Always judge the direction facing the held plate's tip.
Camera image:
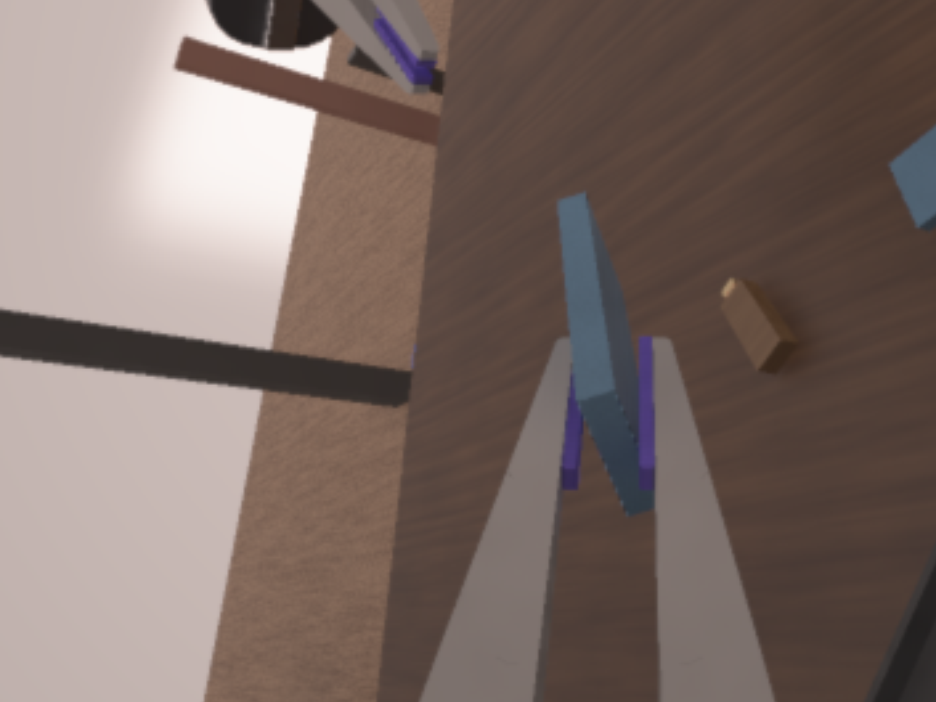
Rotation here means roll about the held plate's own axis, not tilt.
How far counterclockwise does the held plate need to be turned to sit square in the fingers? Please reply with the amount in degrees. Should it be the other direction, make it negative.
16
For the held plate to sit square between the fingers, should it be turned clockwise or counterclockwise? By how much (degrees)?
16 degrees counterclockwise
